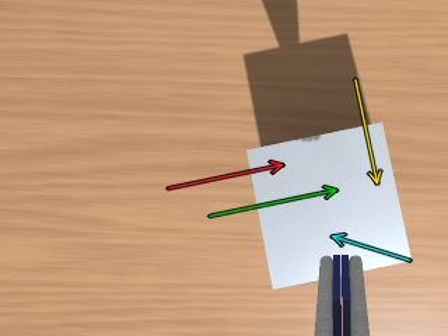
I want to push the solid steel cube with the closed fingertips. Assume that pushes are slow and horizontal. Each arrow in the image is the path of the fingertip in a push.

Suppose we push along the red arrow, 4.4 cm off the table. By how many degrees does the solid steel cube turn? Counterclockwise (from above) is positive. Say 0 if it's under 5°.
-16
